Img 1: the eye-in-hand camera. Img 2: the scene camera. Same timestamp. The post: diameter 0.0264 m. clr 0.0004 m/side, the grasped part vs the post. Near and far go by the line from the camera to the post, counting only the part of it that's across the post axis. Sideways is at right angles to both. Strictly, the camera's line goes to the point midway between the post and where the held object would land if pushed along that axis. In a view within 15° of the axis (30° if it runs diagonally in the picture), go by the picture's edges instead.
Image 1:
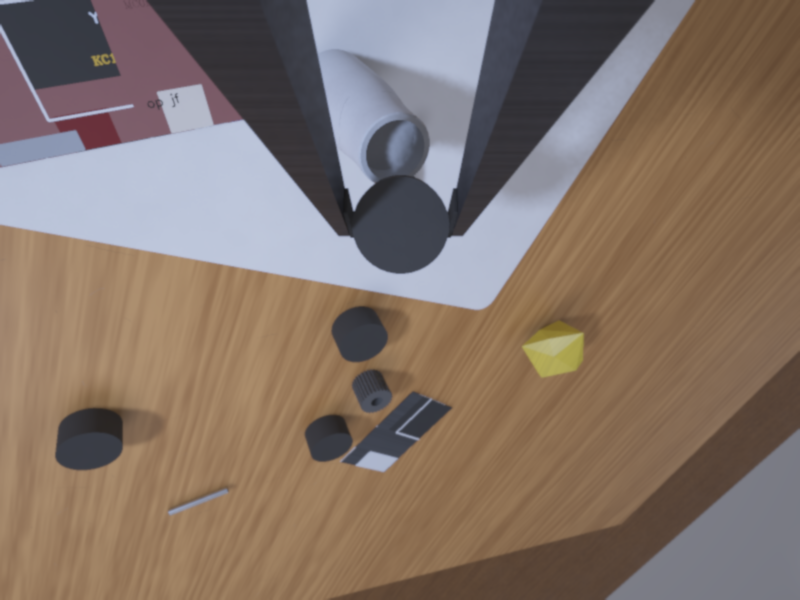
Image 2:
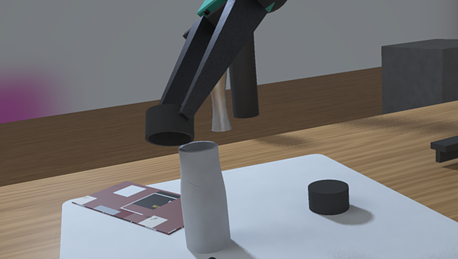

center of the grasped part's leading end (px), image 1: x=400, y=219
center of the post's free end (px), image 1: x=395, y=151
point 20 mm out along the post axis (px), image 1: x=420, y=176
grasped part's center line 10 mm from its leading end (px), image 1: x=400, y=223
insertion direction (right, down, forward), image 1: [-0.39, -0.60, 0.70]
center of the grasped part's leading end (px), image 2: x=169, y=138
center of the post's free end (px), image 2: x=198, y=146
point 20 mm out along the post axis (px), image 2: x=194, y=116
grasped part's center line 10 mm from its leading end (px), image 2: x=169, y=124
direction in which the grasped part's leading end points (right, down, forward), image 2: [0.04, 0.94, -0.34]
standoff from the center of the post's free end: 10 mm
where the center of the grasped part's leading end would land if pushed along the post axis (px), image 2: x=171, y=154
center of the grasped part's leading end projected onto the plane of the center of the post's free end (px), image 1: x=390, y=206
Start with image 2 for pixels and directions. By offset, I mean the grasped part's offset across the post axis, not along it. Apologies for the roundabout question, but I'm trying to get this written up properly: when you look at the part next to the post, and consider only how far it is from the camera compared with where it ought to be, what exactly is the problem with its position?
It's too close to the camera
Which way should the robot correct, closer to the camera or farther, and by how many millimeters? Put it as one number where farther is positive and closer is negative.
+12 mm
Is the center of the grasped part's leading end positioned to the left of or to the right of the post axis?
left
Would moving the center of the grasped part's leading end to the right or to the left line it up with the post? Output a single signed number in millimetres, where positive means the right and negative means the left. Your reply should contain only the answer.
+18
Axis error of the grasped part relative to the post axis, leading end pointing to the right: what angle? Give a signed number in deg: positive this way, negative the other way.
-5.8
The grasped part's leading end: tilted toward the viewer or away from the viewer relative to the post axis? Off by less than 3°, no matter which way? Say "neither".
toward
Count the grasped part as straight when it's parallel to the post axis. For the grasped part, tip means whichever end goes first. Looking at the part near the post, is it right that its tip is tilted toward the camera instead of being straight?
Yes
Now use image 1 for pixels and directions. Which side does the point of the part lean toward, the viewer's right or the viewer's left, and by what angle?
The viewer's right, 2.3°
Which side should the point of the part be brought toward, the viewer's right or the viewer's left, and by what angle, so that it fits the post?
The viewer's left, 2.3°
